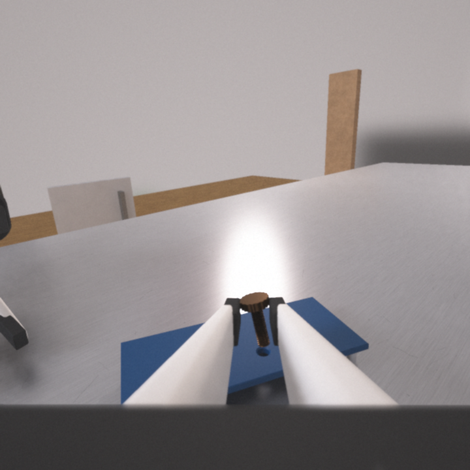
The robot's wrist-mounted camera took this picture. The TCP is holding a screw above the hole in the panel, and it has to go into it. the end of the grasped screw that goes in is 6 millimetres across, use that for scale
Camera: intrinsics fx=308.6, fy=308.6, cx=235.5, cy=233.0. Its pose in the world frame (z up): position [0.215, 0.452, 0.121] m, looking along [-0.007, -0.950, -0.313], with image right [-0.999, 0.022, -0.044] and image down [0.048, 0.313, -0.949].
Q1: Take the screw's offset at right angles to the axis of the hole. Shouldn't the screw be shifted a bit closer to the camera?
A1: No
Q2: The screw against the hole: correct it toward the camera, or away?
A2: away
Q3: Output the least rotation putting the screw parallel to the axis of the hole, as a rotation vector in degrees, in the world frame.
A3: [-8, -10, 0]
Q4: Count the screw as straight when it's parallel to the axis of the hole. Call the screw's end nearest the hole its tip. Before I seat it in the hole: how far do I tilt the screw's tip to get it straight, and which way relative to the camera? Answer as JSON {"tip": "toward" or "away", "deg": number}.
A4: {"tip": "away", "deg": 7.2}
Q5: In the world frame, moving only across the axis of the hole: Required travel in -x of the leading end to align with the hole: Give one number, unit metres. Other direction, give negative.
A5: 0.000
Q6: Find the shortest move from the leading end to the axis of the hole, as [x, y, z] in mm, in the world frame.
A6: [0.0, -5.8, 0.0]
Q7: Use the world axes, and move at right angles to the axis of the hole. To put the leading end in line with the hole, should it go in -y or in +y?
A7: -y
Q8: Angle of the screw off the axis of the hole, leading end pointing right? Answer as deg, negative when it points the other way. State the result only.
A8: 10.7
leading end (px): (264, 344)
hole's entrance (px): (263, 351)
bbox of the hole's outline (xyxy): [257, 347, 269, 355]
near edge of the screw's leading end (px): (264, 347)
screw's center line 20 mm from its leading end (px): (255, 305)
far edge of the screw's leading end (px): (264, 340)
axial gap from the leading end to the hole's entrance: 0.009 m
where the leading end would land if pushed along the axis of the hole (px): (264, 359)
